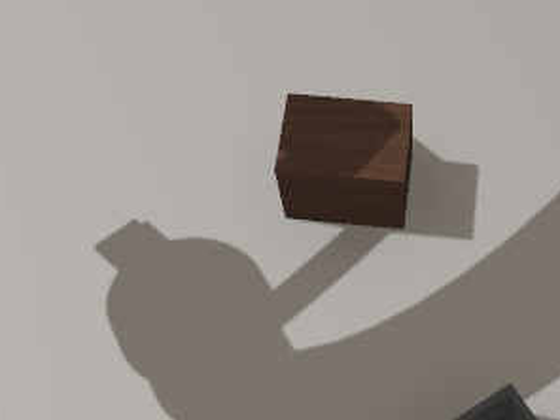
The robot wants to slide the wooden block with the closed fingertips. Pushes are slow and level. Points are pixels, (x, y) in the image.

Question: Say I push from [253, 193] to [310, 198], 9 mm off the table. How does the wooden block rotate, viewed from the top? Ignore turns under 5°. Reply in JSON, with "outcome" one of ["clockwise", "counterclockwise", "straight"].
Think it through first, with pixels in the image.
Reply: In the image, it goes mostly right.
The center of mass is at [347, 162]. Projected to the push's height, it's at [348, 179].
The push's line passes below the center of mass.
Pushing right, below the center of mass, turns it counterclockwise.
Answer: {"outcome": "counterclockwise"}
